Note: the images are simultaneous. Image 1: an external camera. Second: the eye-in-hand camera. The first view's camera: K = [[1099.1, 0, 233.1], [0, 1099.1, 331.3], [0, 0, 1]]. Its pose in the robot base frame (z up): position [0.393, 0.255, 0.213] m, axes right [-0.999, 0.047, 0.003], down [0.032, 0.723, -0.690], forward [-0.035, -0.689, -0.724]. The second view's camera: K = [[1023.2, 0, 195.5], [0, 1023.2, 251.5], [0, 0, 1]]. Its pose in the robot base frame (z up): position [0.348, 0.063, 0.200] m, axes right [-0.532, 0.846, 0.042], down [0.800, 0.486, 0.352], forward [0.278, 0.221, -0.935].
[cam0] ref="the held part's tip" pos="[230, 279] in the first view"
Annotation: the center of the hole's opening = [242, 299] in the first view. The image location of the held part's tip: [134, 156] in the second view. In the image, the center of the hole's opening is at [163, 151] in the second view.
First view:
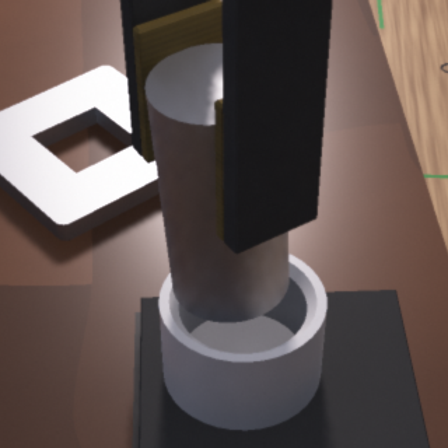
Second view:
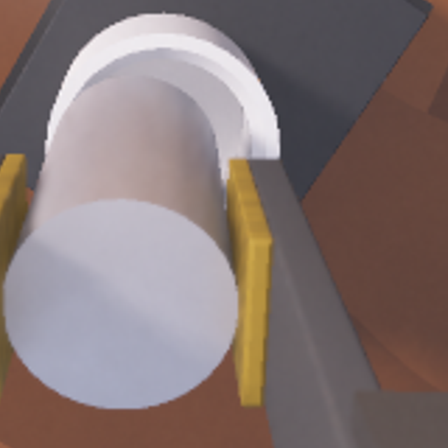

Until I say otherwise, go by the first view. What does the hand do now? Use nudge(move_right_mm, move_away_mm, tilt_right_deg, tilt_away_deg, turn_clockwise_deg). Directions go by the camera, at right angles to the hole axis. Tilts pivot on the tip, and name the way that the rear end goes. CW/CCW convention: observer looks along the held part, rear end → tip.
nudge(2.7, -3.5, 3, 1, 0)
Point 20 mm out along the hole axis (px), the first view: [243, 229]
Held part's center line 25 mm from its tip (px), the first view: [223, 191]
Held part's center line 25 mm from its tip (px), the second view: [129, 218]
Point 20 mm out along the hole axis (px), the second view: [165, 188]
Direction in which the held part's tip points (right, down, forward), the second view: [-0.02, -0.41, 0.91]
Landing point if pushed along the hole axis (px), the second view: [135, 152]
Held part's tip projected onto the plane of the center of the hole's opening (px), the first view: [230, 288]

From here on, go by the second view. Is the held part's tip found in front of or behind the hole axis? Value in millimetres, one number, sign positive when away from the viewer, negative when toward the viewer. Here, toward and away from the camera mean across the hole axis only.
0.3
